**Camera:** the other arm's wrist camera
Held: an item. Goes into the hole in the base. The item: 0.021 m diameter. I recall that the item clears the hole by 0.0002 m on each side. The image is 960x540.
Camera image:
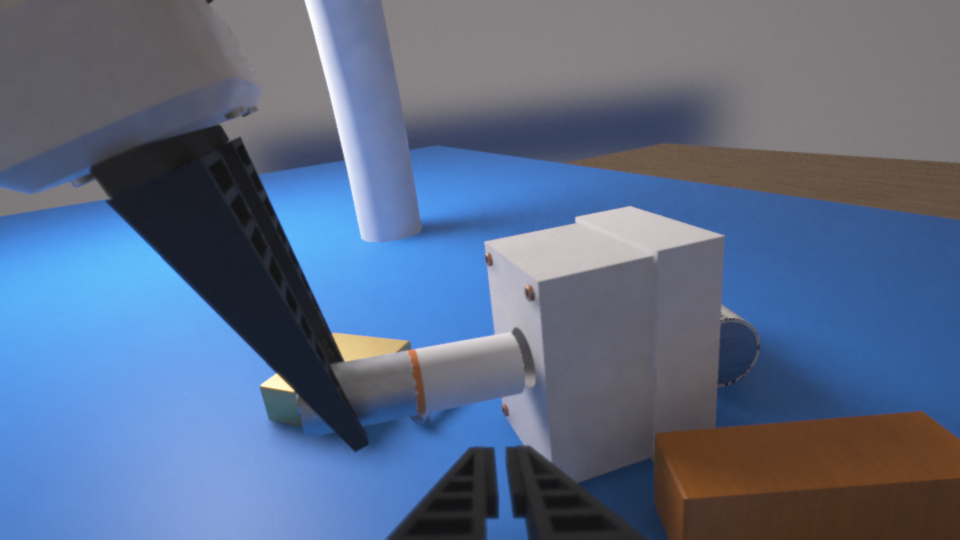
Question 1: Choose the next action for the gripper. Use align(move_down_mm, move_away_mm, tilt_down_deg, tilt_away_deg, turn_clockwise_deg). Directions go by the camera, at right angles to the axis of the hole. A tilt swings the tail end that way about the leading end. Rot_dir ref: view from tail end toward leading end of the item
align(-1.1, 1.7, 4, -1, 0)
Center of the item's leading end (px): (515, 362)
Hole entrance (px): (522, 357)
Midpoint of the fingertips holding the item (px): (356, 418)
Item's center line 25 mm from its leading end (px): (444, 376)
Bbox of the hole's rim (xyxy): [511, 327, 535, 387]
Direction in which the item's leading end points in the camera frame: [0.96, -0.14, 0.24]
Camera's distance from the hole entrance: 18.6 cm
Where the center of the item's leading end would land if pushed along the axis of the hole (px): (525, 360)
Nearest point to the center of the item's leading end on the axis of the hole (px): (513, 359)
